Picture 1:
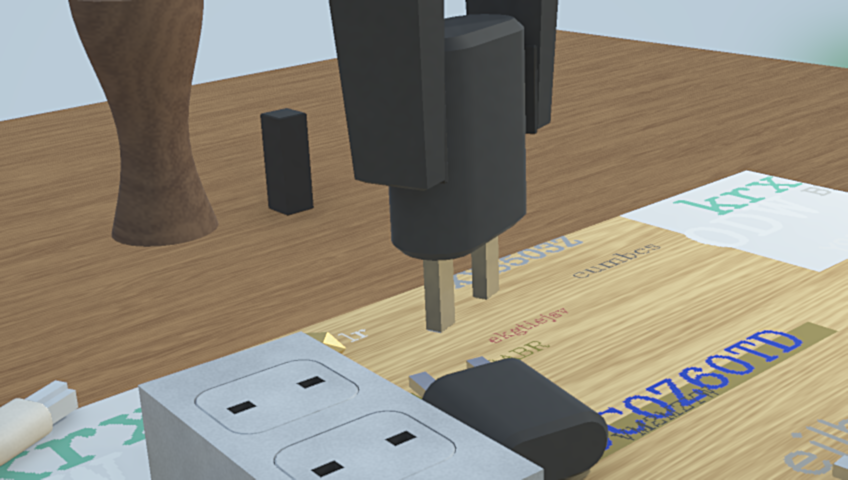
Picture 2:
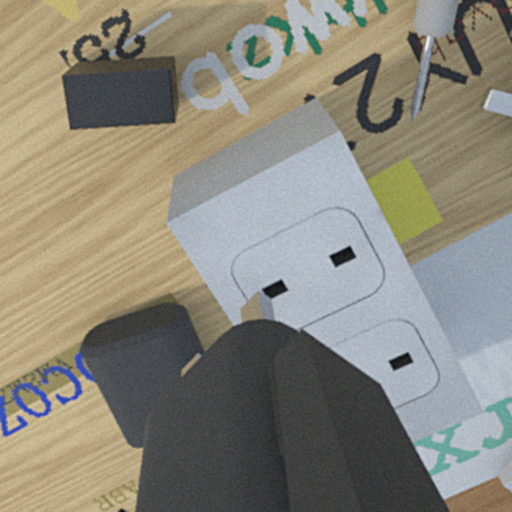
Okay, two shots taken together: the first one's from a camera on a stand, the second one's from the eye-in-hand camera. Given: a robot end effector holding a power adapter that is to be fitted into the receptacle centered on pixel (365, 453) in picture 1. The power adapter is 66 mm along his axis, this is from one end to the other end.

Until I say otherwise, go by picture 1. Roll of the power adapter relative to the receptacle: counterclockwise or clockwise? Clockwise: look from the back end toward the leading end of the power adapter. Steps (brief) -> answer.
Across its leading end, its midline runs from (456, 309) to (471, 312)
Matched to the receptacle, that would run from (458, 308) to (469, 313)
So it's rolled about 22° counterclockwise
Answer: Counterclockwise
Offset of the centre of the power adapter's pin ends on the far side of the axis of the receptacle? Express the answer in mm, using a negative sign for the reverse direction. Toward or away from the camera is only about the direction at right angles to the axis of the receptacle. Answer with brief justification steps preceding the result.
Picture 1: leading end at (464, 311), receptacle at (365, 453)
Picture 2: leading end at (225, 334), receptacle at (308, 273)
Let g be the gap along the axis, d the offset away from picture 1's camera, and s the offset to the right in picture 1
s ≈ 25.4 mm
In picture 1 it looks 30.8 mm out along the axis: 0.87 g + 0.5 d - 0.03 s = 30.8
In picture 2 it looks 8.4 mm out along the axis: 0.5 g + 0.79 d - 0.35 s = 8.4
Solving: g = 37.2 mm, d = -1.7 mm
Answer: -1.7
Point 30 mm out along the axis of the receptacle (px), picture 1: (357, 341)
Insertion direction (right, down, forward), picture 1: [0.04, 0.94, 0.34]
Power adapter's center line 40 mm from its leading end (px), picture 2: (230, 470)
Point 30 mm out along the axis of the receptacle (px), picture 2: (326, 332)
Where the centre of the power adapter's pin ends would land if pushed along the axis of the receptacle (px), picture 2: (222, 260)
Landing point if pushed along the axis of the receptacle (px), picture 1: (468, 451)
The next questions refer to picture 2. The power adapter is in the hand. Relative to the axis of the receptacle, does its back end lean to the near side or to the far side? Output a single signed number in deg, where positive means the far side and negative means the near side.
1
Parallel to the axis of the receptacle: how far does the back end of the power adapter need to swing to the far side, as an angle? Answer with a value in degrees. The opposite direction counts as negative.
-1
